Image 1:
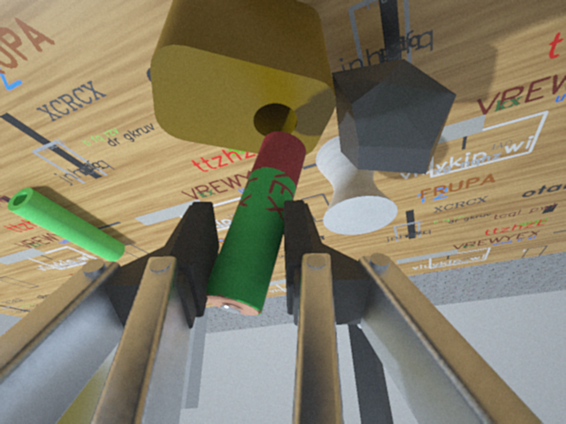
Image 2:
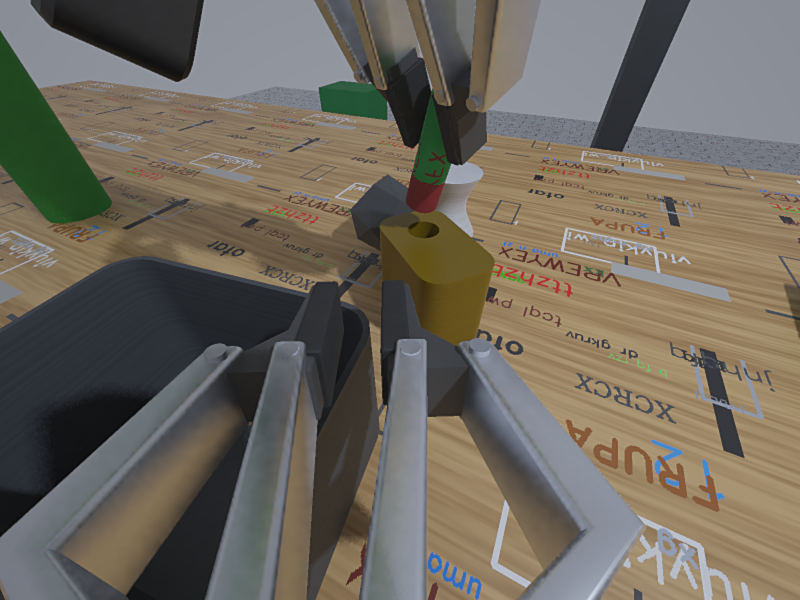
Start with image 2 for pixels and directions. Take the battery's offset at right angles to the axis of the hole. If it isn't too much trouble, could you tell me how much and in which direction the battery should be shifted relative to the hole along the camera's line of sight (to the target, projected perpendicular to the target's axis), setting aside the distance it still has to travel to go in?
2.6 mm toward the camera
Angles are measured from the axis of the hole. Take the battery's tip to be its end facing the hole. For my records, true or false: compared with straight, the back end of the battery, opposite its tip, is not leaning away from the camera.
True
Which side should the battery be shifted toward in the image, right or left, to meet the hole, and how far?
Right, 2.2 mm
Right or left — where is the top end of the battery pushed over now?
It is pushed over to the right.
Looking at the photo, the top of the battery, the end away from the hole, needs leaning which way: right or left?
left
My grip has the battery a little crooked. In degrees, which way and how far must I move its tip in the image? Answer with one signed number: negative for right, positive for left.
-12°
